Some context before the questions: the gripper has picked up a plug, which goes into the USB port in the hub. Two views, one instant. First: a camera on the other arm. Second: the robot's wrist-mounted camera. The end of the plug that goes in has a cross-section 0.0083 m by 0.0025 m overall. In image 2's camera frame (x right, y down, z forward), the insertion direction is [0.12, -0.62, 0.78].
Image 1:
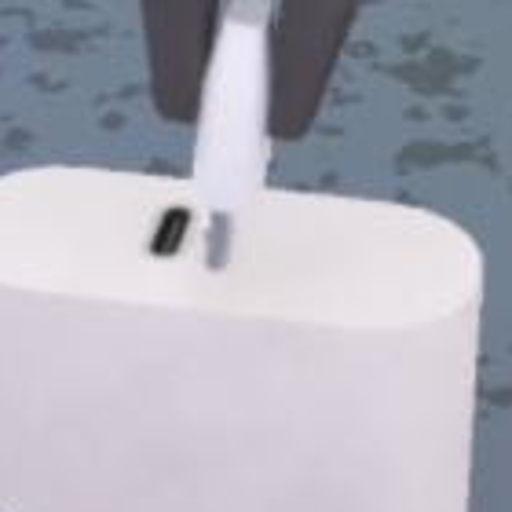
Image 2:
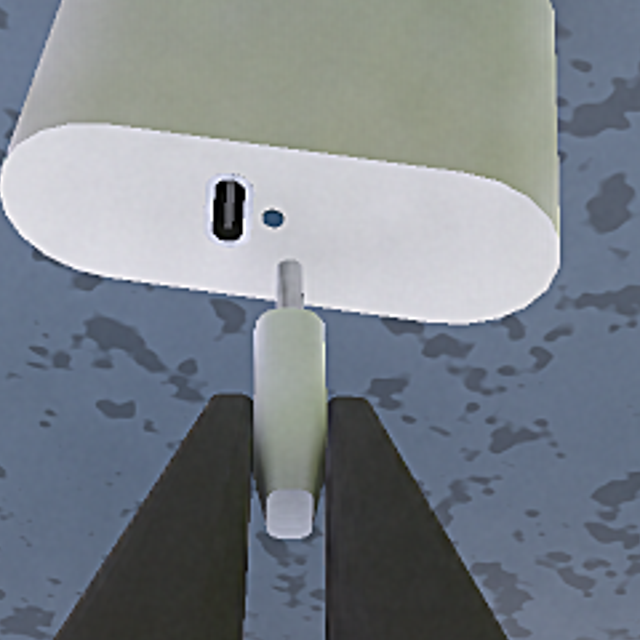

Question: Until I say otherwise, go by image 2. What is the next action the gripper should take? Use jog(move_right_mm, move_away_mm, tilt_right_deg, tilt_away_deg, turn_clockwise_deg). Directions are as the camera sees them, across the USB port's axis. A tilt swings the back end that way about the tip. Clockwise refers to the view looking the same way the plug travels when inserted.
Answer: jog(-6.8, -6.1, -6, 6, 3)
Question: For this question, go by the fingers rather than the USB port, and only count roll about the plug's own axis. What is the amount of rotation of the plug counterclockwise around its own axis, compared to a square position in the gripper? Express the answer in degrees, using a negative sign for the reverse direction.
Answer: 0.1
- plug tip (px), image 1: (220, 251)
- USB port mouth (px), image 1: (170, 231)
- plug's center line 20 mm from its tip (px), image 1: (244, 58)
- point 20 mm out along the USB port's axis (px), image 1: (162, 49)
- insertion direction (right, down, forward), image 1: [-0.03, 0.71, 0.70]
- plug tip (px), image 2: (289, 289)
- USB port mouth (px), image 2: (228, 210)
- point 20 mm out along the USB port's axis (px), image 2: (192, 391)
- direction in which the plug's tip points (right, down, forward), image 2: [-0.01, -0.56, 0.83]
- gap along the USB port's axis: 2.9 mm
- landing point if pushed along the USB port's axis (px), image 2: (292, 264)
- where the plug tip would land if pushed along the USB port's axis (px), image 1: (221, 276)
